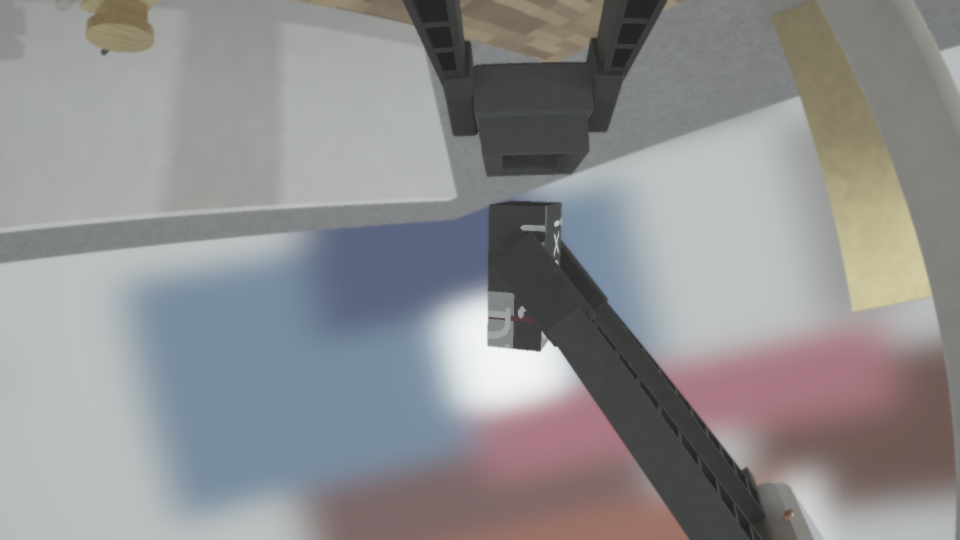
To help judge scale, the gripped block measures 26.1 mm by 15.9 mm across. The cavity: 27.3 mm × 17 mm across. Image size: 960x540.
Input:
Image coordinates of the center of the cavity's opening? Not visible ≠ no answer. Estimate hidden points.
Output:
(532, 165)
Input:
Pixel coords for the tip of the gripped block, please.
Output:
(527, 203)
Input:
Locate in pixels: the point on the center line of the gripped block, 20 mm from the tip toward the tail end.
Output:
(526, 270)
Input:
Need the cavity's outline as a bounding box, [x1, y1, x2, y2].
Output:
[502, 155, 567, 173]
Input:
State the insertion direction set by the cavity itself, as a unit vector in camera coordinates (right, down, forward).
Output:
[-0.03, -1.00, -0.01]
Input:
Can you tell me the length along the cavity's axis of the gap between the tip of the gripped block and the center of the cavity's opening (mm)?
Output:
10.3
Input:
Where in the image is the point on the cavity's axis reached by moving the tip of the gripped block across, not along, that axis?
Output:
(533, 200)
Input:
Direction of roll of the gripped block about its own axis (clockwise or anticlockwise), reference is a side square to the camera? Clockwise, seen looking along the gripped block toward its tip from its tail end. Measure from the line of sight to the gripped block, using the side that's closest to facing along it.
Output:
anticlockwise
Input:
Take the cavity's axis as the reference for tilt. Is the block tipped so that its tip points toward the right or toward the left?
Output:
Its tip points toward the right.
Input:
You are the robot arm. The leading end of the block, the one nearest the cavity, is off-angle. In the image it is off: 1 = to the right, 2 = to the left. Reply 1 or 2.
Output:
1
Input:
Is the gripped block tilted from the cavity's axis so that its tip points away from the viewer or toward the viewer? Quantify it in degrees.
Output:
9° toward
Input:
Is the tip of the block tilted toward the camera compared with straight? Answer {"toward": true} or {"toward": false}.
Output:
{"toward": true}
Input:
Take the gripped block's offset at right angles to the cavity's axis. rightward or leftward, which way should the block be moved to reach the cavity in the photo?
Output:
rightward
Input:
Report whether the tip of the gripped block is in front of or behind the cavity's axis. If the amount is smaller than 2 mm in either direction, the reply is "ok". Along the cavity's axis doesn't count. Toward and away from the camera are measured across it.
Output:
behind
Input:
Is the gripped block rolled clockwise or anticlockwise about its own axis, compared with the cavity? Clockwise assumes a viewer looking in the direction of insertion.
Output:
anticlockwise
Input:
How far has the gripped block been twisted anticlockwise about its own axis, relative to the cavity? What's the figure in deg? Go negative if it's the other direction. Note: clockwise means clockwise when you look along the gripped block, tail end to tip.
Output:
16
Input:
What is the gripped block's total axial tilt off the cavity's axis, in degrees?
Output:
9
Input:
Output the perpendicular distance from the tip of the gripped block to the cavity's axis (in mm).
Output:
5.7
